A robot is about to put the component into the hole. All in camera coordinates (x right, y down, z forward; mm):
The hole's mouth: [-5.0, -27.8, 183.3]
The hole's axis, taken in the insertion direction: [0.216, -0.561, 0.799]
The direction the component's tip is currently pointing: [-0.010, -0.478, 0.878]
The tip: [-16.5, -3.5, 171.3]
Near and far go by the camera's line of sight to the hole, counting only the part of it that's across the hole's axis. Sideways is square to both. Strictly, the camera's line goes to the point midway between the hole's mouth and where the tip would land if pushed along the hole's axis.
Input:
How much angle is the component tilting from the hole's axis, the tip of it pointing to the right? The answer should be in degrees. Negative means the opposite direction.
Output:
-9
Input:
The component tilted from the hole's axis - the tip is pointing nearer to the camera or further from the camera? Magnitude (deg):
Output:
12 degrees further
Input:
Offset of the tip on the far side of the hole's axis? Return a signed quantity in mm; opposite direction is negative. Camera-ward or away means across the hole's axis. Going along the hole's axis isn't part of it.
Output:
14.3
